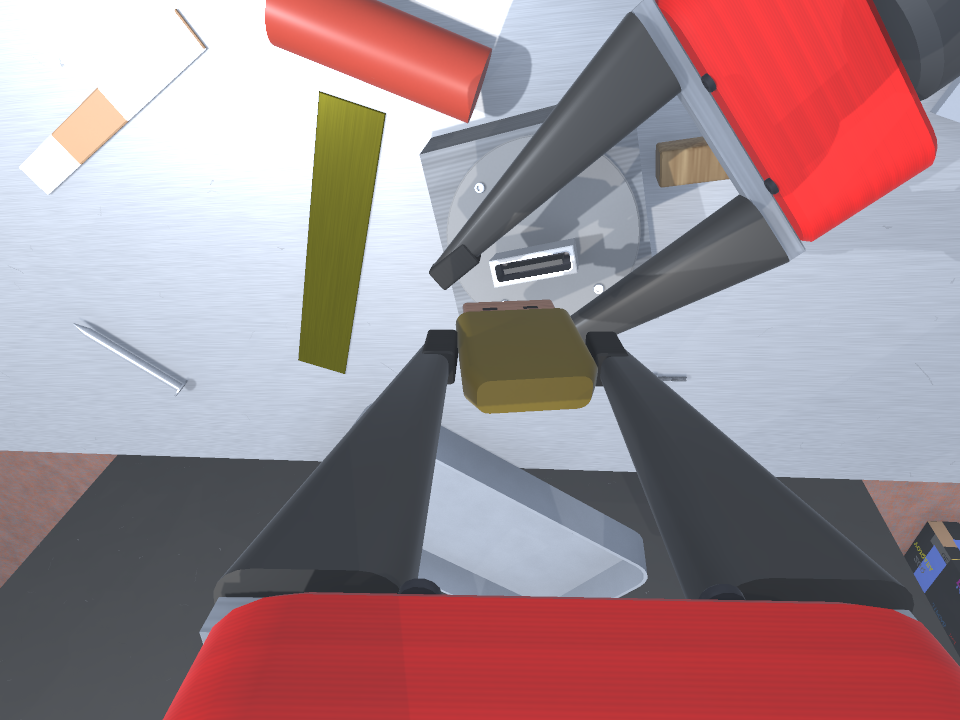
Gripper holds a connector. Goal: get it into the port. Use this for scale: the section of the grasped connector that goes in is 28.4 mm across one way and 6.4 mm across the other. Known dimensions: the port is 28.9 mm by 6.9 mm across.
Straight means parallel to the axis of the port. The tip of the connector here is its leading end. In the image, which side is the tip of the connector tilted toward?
Left

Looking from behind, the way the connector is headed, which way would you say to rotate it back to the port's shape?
Counterclockwise.

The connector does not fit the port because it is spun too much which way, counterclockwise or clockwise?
clockwise

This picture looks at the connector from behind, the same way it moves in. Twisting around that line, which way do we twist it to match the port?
Counterclockwise.

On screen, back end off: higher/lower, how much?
Lower, 9.4°

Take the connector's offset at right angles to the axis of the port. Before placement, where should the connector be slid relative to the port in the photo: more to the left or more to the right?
It should be slid more to the right.

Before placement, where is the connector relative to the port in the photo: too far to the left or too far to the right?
It's too far to the left.

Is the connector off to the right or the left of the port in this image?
The left

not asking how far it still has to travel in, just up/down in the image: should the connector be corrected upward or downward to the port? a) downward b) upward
b

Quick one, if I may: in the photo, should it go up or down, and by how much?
Up, 5 mm

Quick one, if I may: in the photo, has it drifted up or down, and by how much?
Down, 5 mm
